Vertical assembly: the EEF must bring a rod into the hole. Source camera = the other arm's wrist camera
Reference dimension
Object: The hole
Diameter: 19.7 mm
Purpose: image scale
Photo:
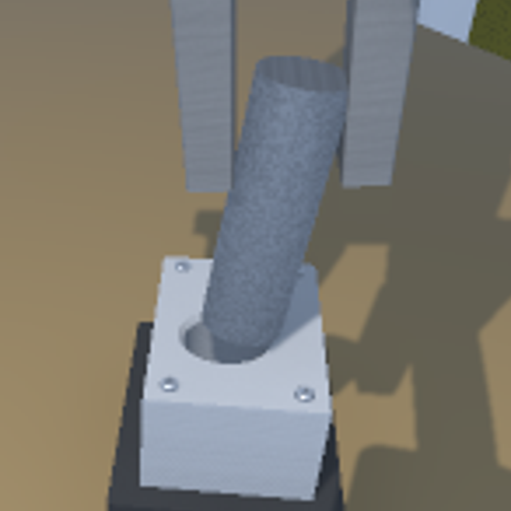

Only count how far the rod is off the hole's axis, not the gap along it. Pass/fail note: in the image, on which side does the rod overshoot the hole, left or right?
Right

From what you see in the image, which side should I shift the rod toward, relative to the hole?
The left

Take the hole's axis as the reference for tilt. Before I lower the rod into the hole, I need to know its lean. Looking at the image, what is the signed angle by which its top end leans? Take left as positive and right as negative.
-6°

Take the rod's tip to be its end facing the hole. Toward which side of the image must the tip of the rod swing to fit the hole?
Right

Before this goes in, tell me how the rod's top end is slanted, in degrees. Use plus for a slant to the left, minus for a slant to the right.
-6°
